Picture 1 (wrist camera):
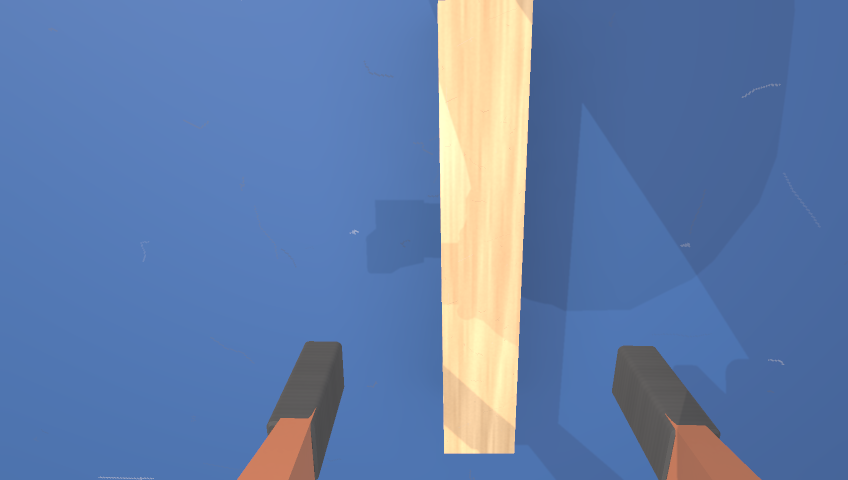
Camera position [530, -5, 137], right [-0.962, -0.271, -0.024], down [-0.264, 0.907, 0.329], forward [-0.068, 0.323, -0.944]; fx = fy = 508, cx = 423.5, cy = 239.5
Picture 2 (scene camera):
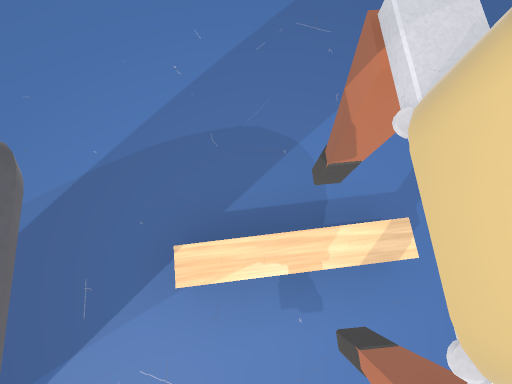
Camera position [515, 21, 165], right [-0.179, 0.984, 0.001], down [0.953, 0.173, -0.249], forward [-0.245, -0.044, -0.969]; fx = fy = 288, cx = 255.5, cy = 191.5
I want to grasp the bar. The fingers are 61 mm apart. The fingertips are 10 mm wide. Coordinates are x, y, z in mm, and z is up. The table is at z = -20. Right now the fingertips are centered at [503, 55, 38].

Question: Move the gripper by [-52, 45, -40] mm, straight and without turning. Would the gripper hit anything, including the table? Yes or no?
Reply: Yes
